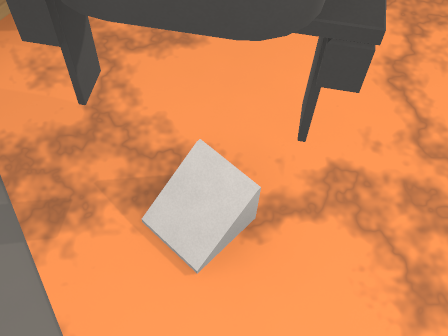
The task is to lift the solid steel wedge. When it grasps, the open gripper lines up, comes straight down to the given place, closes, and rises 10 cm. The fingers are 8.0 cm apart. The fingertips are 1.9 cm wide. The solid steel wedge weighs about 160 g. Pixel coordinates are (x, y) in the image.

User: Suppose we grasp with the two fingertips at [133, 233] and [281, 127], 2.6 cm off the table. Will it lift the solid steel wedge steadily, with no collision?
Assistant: No.
